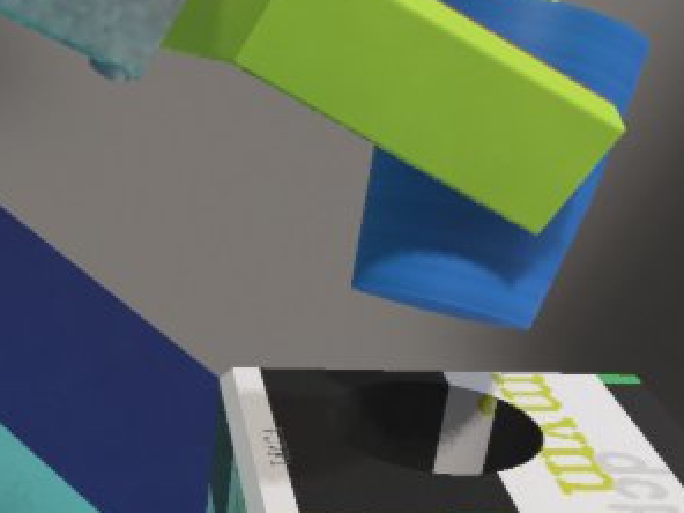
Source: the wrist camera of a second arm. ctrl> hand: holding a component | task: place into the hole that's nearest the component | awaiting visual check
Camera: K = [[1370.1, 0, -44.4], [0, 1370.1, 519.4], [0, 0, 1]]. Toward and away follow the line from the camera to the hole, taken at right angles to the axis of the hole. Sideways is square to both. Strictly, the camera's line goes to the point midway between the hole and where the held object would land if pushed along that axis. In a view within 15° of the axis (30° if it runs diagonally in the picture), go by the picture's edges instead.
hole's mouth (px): (433, 424)
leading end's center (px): (438, 307)
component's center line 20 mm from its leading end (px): (489, 144)
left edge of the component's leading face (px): (350, 286)
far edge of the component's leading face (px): (433, 312)
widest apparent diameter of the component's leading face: 183 px
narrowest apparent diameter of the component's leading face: 11 px
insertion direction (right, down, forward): [0.01, 0.86, 0.51]
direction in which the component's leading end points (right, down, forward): [-0.25, 0.95, 0.17]
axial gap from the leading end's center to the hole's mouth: 14.7 mm
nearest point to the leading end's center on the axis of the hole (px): (453, 316)
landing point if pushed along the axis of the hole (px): (419, 415)
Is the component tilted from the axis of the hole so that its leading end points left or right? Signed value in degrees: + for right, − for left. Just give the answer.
-7
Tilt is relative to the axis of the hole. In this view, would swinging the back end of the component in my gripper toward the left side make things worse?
No
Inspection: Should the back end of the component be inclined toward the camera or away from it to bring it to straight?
The back end should be inclined 25° toward the camera.
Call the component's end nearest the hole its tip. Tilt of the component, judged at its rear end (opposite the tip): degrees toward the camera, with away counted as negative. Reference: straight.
-25°
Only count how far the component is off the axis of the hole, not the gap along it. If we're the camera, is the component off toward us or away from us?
away from us
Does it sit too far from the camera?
Yes.
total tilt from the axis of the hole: 25°
